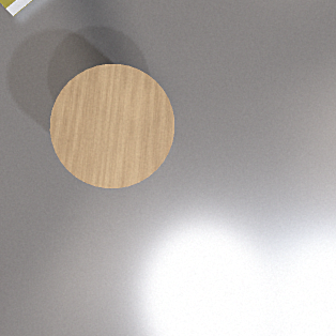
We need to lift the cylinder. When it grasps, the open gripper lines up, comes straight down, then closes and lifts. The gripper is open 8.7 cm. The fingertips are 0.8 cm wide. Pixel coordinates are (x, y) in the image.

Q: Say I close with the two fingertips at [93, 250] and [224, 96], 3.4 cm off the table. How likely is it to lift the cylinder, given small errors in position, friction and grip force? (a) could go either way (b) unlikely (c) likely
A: b
